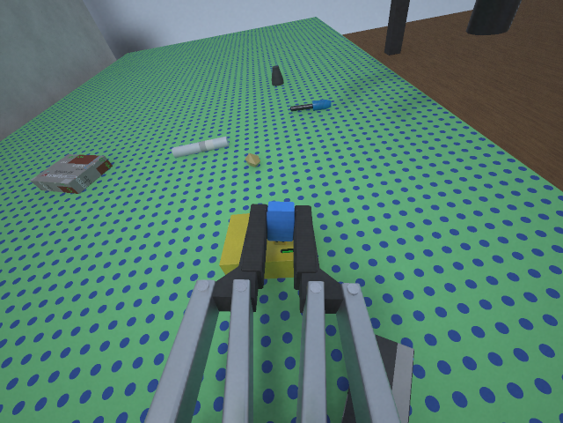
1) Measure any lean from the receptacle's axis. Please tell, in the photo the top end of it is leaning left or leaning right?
right

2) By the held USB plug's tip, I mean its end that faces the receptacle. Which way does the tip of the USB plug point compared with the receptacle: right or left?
Left

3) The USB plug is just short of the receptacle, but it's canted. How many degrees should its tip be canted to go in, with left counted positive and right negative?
-10°

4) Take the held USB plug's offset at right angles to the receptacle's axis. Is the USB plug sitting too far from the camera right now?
Yes

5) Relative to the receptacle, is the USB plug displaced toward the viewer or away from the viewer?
Away from the viewer

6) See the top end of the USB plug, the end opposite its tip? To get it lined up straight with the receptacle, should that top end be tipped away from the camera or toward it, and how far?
Away from the camera, 3 degrees.

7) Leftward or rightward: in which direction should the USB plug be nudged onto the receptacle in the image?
Rightward
